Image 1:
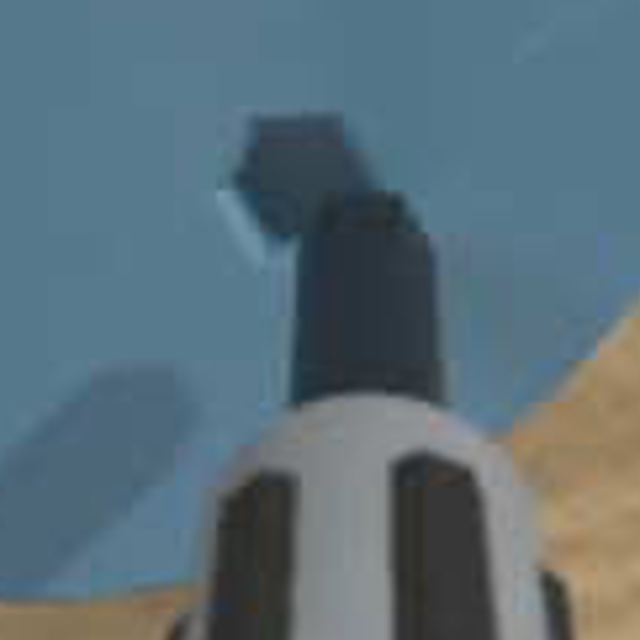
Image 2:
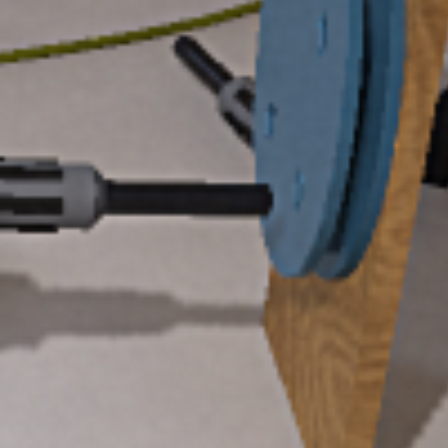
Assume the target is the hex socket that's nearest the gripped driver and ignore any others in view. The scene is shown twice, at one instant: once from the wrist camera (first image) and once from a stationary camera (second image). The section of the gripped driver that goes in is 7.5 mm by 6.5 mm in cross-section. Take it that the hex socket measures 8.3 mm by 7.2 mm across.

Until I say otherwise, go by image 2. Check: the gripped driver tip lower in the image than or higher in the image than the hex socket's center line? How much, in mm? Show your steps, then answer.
Tip at (269, 201), hex socket at (297, 190)
Gap along the axis ≈ 6.9 mm
Pushed straight in, it lands at (300, 202)
Its miss has a component of 11.4 px down in the image
Scale that way ≈ 4.54 px/mm
Offset = 11.4 / 4.54 = 2.5 mm
Answer: Lower, 2.5 mm
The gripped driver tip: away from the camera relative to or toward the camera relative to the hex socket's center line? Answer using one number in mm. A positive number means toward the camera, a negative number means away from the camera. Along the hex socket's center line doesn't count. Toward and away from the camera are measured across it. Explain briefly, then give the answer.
Image 2: tip at (269, 201), hex socket at (297, 190)
Image 1: tip at (366, 249), hex socket at (299, 193)
Let g be the gap along the axis, d the offset away from image 2's camera, and s the offset downward in image 2
s ≈ 2.5 mm
In image 2 it looks 6.0 mm out along the axis: 0.98 g + 0.21 d = 6.0
In image 1 it looks 4.1 mm across the axis (right is positive): -0.8 d + 0.6 s = 4.1
Solving: g = 6.8 mm, d = -3.2 mm
Answer: 3.2
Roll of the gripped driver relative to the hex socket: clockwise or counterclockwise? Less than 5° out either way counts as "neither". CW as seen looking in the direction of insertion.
neither
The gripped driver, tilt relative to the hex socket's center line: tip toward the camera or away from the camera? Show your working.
If it were straight, the gripped driver would be seen about 78° from end-on
It's seen about 76° from end-on
Its tail end leans 78 - 76 = 2° toward the camera, so its tip points away from the camera
Answer: Away
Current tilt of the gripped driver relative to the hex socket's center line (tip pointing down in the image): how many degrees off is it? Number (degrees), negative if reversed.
-1
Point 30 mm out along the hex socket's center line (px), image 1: (264, 390)
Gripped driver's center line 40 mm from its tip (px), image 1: (368, 555)
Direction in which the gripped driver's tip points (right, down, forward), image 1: [-0.01, -0.54, 0.84]
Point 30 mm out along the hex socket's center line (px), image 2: (163, 185)
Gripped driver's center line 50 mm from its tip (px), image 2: (46, 195)
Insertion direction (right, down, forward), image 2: [1.00, 0.03, 0.05]
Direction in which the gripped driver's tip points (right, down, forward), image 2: [1.00, 0.01, 0.08]
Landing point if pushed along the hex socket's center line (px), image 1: (370, 209)
